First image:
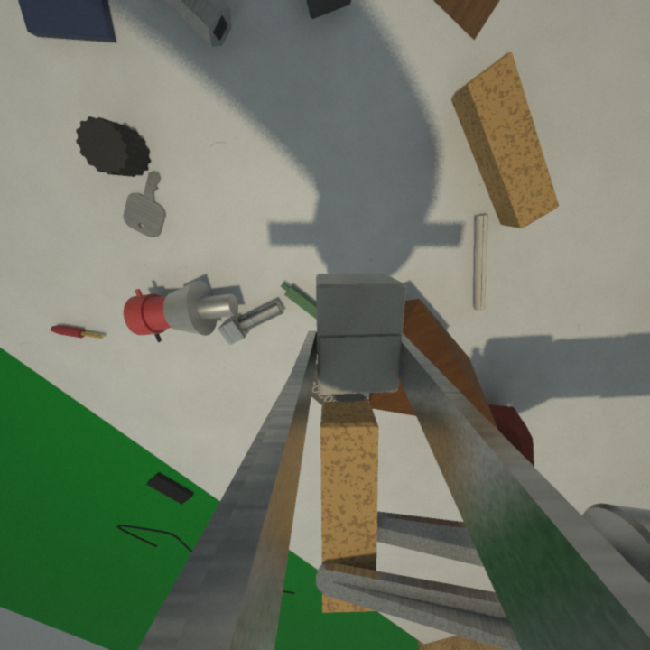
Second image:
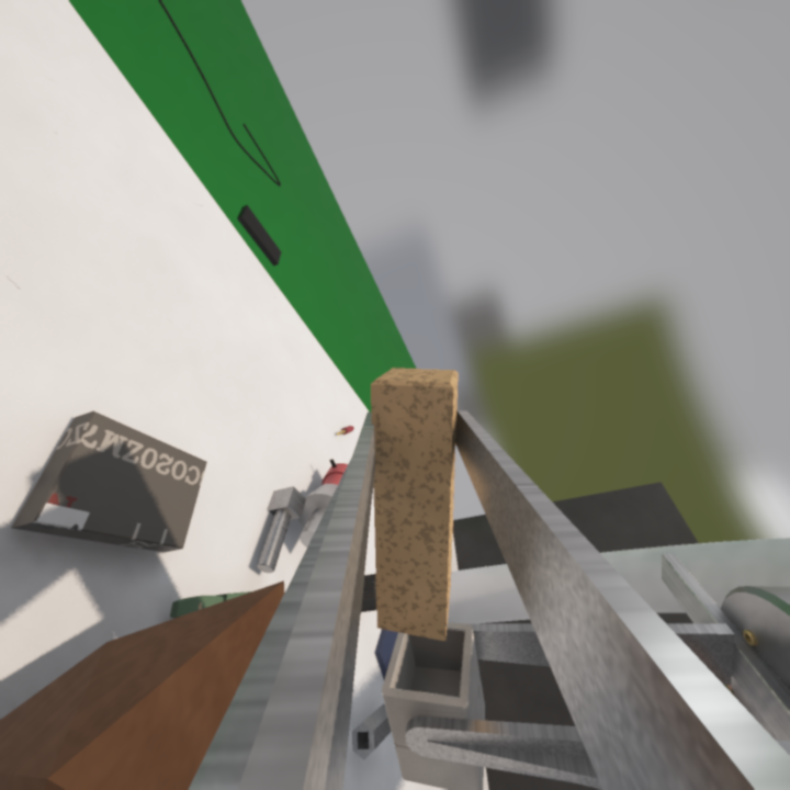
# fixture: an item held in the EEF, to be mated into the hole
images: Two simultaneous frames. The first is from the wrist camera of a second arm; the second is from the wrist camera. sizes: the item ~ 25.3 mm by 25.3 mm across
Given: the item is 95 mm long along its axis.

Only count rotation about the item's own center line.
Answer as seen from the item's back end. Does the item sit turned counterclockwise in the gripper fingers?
No
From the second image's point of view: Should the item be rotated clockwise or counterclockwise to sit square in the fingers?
Counterclockwise
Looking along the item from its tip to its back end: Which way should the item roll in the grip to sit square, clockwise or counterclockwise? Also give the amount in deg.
Clockwise, 14 degrees
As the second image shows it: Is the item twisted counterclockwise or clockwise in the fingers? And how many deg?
Clockwise, 14 degrees
